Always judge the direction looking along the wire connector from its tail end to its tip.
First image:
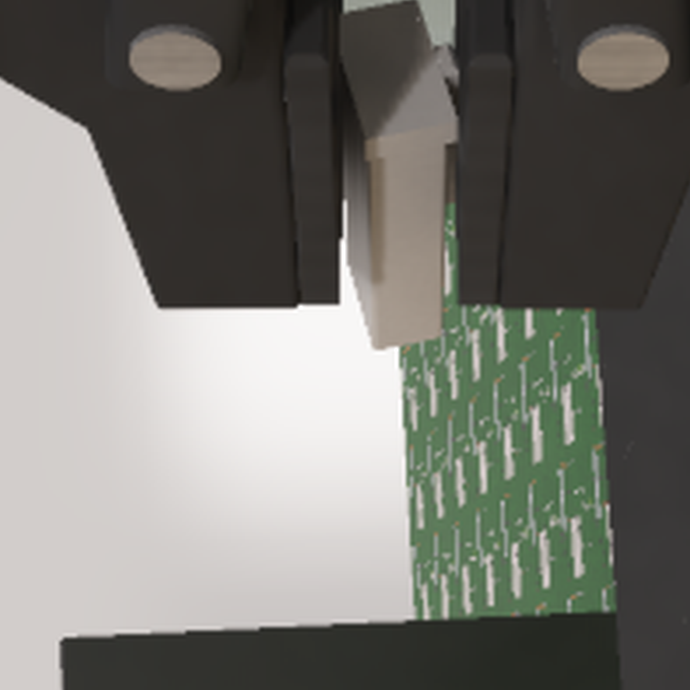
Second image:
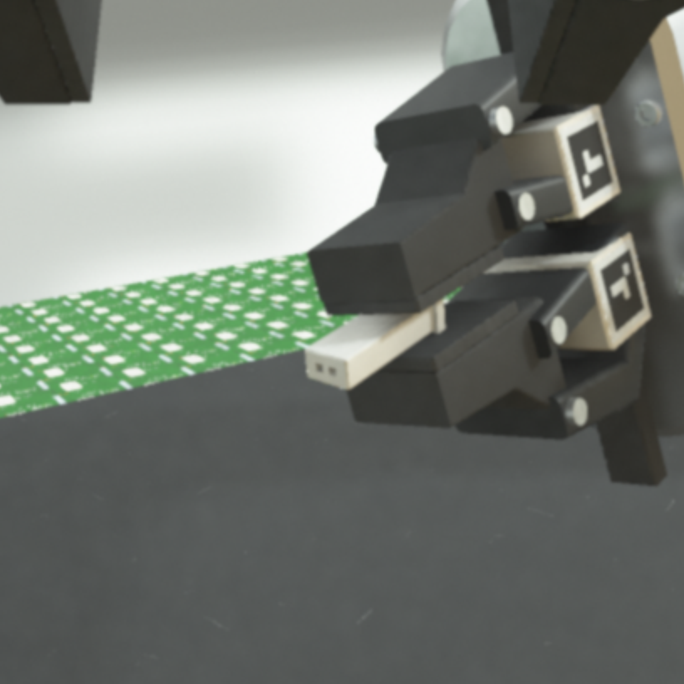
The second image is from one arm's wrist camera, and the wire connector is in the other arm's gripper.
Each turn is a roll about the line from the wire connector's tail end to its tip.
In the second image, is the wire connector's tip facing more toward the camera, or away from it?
toward
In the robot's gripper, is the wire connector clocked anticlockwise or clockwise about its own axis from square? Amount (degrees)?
anticlockwise, 14°
